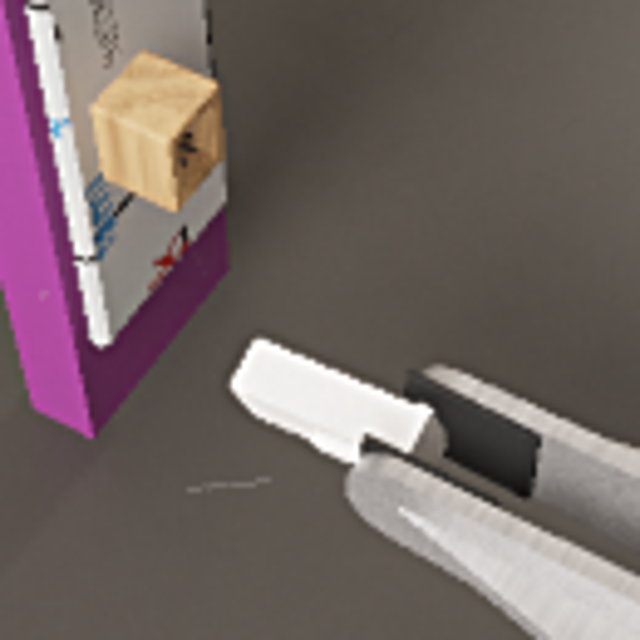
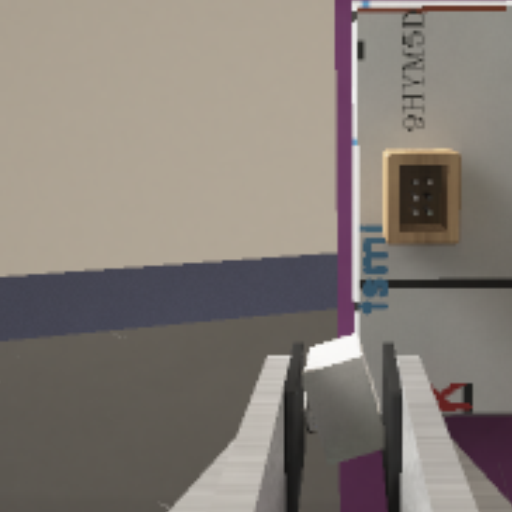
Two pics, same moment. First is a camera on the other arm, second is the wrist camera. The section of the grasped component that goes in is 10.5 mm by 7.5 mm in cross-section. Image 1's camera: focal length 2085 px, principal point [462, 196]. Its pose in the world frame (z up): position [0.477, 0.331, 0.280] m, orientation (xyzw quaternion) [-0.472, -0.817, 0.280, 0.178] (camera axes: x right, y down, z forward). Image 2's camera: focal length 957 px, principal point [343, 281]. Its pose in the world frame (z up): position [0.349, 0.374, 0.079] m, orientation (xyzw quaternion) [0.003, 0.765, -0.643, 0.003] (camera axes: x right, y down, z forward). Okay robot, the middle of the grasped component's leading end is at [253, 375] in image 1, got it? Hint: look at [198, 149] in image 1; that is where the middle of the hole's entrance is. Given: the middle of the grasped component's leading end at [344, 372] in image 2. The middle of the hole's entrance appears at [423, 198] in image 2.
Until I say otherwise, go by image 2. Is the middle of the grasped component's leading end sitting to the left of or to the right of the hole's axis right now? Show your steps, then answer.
Tip at [344, 372], hole at [423, 198]
Gap along the axis ≈ 15.8 mm
Pushed straight in, it lands at [343, 347]
Its miss has a component of 78.4 px to the left
Scale that way ≈ 6.02 px/mm
Offset = 78.4 / 6.02 = 13.0 mm
So: left
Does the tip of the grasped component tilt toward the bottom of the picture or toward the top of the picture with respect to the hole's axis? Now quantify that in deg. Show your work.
Tip at [344, 372]
20 mm back along its center line: [344, 398]
If it were straight, that would be at [344, 412]
The difference has a component of 14.0 px toward the top of the picture
At about 7.28 px/mm, that's 14.0 / 7.28 = 1.9 mm
Its rear end leans asin(1.9 / 20) = 5° that way, so its tip points toward the bottom of the picture
So: 5 degrees down
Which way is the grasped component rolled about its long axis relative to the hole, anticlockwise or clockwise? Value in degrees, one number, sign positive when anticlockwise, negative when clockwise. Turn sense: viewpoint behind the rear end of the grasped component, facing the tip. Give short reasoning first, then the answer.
Across its tip, its midline runs from [320, 379] to [367, 365]
Matched to the hole, that would run from [319, 372] to [368, 372]
So it's rolled about 17° anticlockwise
So: 17
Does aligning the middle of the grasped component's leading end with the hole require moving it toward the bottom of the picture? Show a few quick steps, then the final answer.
Tip at [344, 372], hole at [423, 198]
Gap along the axis ≈ 15.8 mm
Pushed straight in, it lands at [343, 347]
Its miss has a component of 149.1 px toward the bottom of the picture
Scale that way ≈ 5.9 px/mm
Offset = 149.1 / 5.9 = 25.3 mm
So: no
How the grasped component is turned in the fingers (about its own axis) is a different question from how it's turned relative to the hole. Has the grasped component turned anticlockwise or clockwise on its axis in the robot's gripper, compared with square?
anticlockwise
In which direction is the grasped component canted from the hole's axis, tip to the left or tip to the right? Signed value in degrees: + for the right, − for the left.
0
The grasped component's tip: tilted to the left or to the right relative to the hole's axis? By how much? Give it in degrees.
0 degrees
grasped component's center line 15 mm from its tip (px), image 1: [346, 416]
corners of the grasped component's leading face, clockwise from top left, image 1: [255, 337], [277, 366], [251, 412], [228, 385]
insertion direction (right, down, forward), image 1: [-0.87, -0.40, 0.29]
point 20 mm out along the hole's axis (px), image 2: [435, 210]
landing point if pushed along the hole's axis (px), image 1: [157, 327]
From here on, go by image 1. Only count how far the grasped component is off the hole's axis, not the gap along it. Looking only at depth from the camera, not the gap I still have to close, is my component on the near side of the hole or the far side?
It's on the far side.
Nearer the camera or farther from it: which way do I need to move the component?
Nearer the camera.
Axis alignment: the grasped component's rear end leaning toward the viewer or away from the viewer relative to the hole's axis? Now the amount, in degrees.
5 degrees toward
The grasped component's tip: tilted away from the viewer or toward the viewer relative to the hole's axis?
away
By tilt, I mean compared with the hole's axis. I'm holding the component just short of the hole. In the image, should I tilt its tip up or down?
Up
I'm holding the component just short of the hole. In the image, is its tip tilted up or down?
Down
